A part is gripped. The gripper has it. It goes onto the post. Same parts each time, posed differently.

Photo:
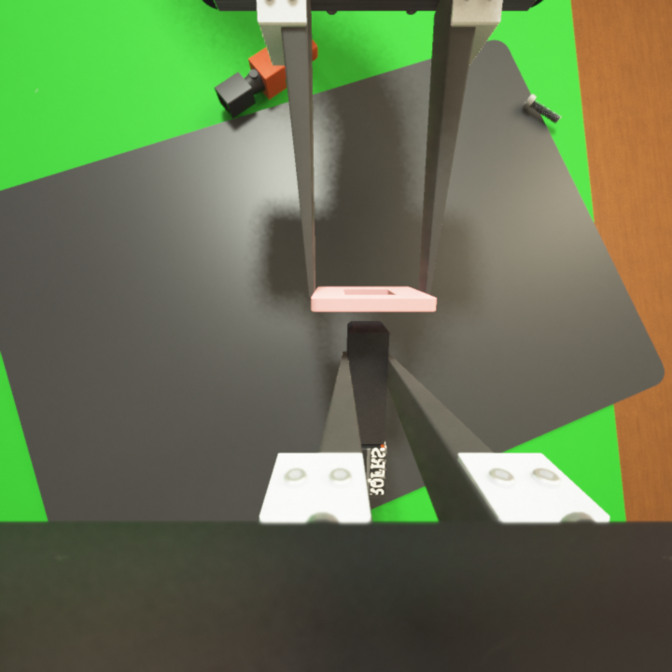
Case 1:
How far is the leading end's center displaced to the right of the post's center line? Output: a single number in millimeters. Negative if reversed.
0.0
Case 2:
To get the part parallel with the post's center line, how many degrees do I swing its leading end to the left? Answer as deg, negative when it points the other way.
0
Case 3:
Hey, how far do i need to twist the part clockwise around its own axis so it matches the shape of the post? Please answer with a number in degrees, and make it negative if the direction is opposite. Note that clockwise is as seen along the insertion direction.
0
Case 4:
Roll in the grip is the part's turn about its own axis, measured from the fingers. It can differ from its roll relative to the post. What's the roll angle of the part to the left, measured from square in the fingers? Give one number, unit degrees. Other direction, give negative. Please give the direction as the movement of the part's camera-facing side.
0
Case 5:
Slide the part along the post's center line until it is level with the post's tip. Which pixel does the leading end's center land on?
(367, 324)
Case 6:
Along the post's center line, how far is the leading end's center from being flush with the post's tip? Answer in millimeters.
10.4 mm

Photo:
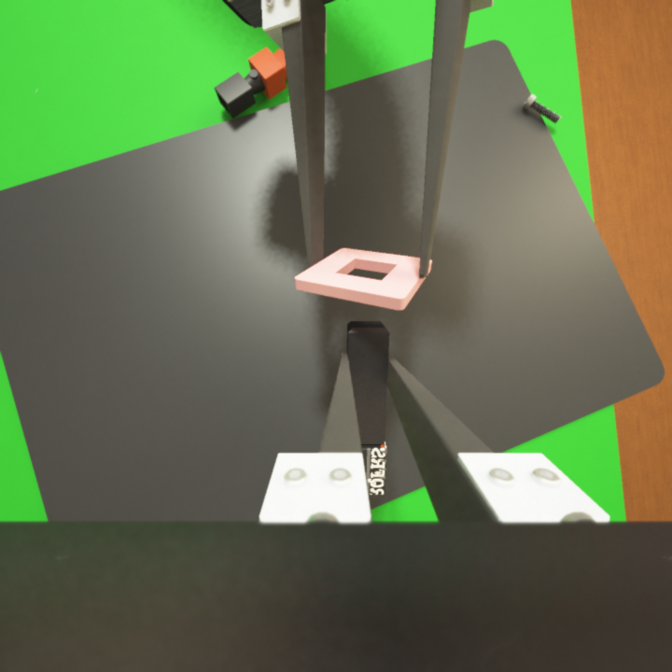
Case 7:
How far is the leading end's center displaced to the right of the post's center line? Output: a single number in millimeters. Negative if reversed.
-0.7
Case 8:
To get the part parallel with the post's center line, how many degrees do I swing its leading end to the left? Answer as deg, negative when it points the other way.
-1
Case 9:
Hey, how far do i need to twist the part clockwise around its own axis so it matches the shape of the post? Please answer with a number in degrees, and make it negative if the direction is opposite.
-27
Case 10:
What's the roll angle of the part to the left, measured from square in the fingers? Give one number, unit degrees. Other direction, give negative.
4
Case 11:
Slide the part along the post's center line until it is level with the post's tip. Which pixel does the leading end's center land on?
(365, 322)
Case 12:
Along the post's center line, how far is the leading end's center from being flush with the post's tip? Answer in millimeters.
21.4 mm

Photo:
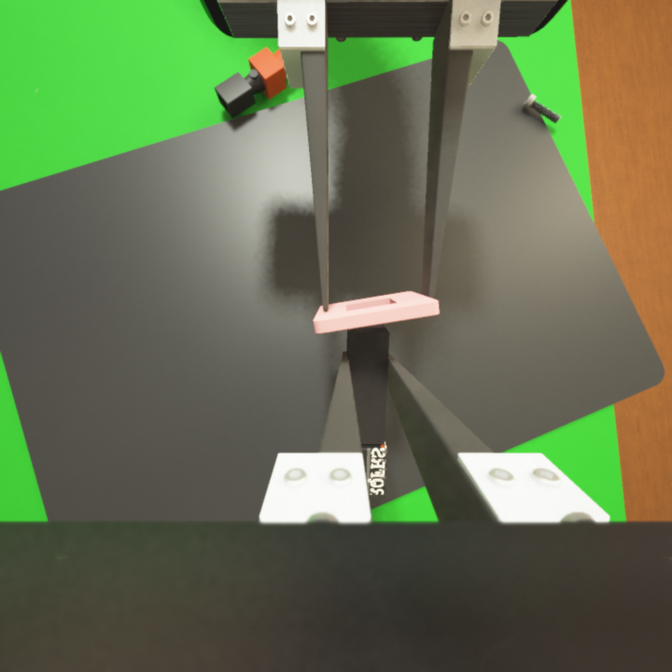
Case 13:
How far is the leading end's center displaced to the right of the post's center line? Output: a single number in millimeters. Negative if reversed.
1.8
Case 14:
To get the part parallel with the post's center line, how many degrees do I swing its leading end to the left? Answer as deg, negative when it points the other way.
10
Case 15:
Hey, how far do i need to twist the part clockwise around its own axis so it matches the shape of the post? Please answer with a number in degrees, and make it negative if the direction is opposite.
-1
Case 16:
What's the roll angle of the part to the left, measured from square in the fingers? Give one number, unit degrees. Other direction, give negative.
0
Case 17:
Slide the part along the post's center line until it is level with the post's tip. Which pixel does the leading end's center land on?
(370, 324)
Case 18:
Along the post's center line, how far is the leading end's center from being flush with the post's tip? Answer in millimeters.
4.9 mm

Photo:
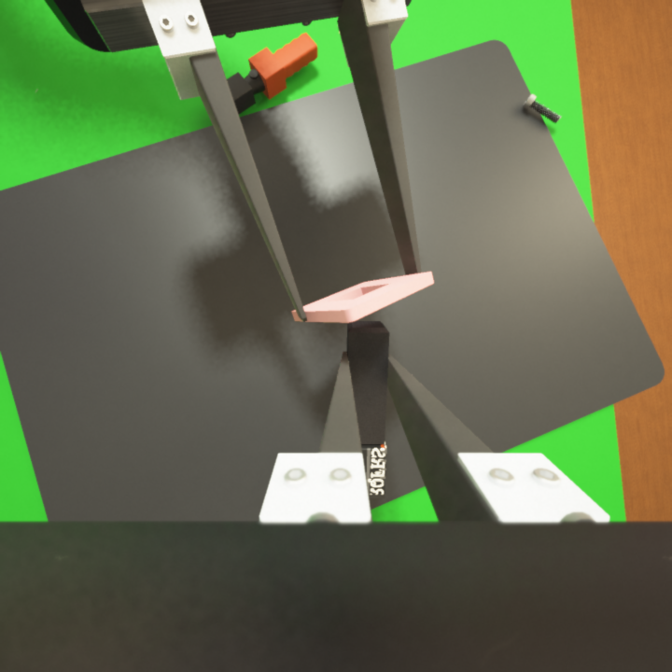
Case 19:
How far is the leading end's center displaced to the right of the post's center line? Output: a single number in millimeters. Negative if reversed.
-3.4
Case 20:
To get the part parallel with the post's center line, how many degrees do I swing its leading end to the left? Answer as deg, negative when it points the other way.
17
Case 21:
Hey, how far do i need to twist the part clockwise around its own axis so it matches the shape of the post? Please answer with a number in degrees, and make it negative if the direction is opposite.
34
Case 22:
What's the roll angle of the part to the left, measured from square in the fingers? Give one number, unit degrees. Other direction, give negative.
-18
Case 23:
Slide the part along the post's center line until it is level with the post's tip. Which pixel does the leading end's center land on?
(360, 323)
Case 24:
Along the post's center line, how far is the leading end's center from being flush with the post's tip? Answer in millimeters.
10.1 mm
